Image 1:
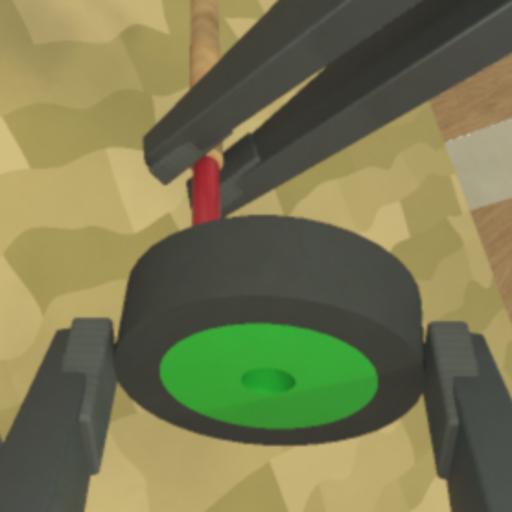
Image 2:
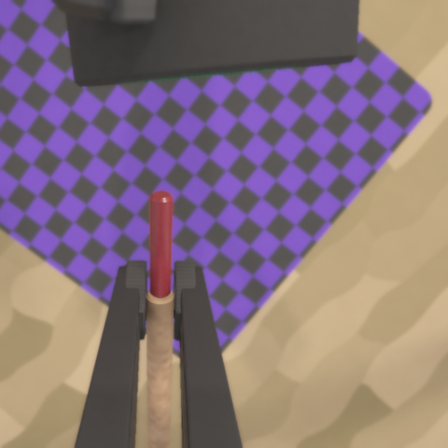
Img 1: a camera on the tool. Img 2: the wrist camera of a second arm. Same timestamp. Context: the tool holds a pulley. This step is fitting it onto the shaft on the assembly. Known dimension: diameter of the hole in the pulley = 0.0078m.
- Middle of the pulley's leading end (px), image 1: (273, 302)
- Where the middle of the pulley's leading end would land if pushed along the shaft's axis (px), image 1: (262, 178)
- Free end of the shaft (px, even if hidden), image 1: (206, 255)
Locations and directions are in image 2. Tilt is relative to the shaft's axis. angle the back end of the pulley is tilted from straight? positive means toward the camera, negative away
-11.9°
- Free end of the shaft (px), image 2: (161, 194)
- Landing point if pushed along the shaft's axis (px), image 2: (200, 237)
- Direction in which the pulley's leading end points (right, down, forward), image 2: [0.09, 0.95, 0.29]
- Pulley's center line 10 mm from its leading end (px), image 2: (206, 9)
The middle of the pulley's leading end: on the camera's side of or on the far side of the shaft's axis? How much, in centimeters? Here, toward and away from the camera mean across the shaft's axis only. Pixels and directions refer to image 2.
Camera's side, 1.93 cm
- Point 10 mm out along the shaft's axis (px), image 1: (206, 292)
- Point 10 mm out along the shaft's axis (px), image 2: (161, 154)
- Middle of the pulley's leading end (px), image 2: (209, 75)
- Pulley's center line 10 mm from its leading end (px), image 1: (269, 360)
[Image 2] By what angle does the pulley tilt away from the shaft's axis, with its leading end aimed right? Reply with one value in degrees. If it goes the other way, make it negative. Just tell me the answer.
5.7
